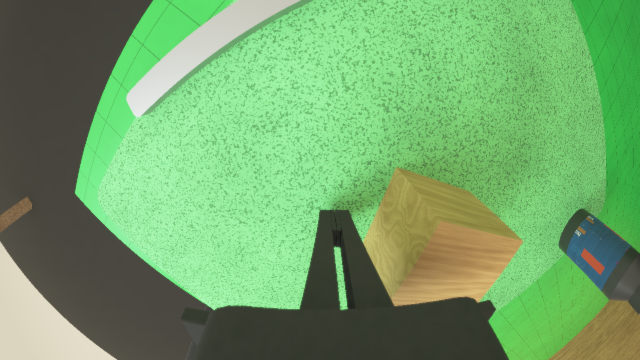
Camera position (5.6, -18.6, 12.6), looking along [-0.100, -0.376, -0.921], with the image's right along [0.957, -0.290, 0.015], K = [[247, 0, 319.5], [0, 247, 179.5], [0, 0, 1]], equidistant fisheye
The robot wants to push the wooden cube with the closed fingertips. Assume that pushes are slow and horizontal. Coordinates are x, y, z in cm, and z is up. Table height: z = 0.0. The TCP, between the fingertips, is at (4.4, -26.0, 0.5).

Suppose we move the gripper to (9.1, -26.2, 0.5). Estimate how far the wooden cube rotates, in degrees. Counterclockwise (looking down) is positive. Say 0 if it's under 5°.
-26

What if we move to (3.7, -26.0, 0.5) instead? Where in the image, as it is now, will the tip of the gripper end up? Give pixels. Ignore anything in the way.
(322, 220)

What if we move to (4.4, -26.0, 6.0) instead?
(342, 289)

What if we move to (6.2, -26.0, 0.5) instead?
(364, 208)
